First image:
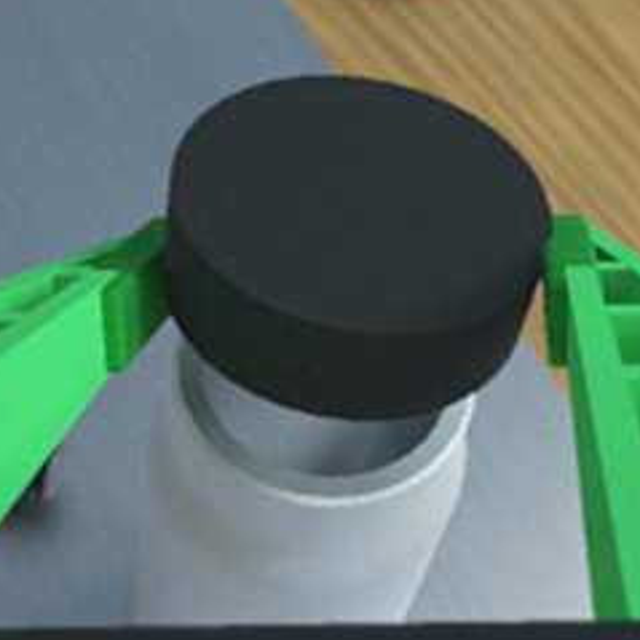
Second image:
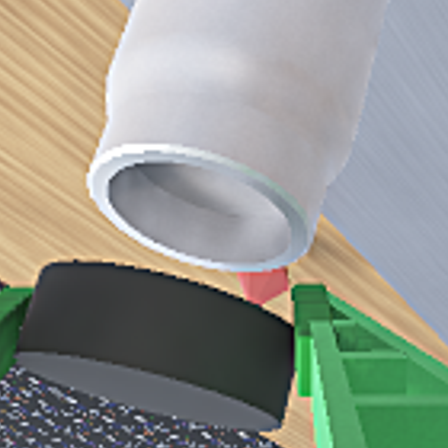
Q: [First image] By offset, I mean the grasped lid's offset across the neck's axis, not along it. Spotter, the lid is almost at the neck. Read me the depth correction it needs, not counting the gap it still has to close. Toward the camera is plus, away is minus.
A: +2 mm
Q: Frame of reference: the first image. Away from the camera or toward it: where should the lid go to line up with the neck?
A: Toward it
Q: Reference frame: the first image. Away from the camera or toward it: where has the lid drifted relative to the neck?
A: Away from it
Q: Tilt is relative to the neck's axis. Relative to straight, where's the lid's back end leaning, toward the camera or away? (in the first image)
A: It's leaning away from the camera.
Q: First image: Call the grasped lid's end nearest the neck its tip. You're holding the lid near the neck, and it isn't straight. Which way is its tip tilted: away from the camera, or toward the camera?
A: toward
